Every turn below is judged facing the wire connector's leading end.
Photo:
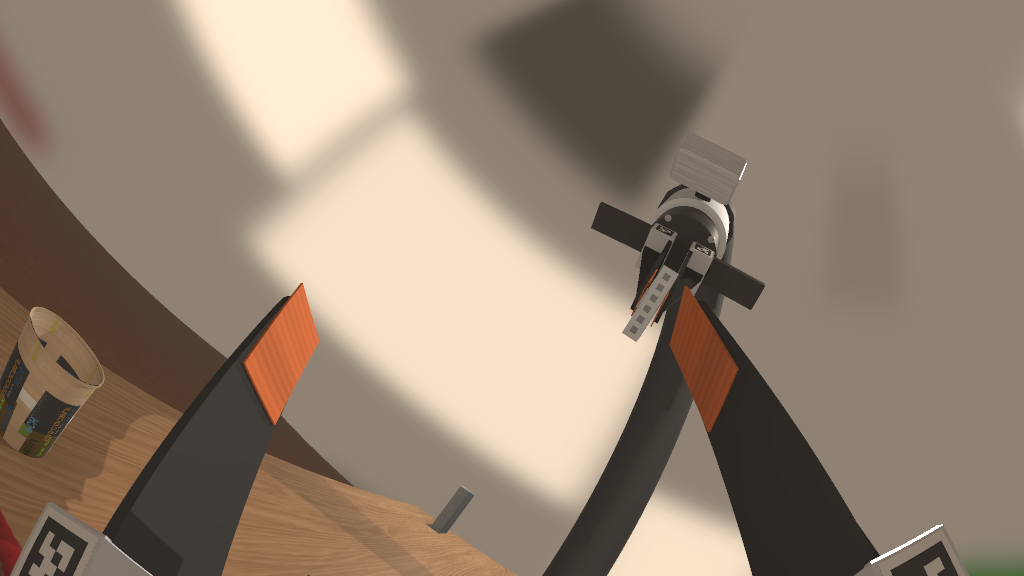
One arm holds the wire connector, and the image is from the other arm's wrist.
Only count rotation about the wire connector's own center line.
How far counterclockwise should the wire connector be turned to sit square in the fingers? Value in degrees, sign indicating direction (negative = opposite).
+5
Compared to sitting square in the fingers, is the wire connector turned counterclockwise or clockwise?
clockwise
